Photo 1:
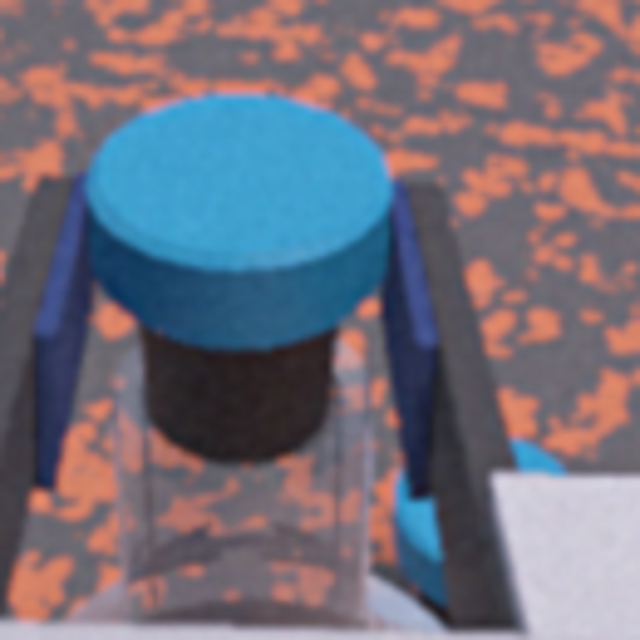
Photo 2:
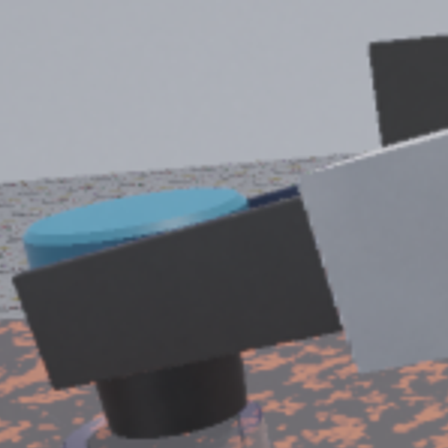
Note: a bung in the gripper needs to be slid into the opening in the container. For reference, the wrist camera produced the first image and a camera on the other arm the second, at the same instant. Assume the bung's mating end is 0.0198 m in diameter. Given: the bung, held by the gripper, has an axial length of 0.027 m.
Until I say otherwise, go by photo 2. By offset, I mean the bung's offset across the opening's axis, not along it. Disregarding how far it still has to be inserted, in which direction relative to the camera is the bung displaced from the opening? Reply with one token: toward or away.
toward

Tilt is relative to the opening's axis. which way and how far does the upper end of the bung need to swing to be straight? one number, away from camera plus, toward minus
-2°

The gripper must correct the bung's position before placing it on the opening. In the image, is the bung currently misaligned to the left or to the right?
To the right
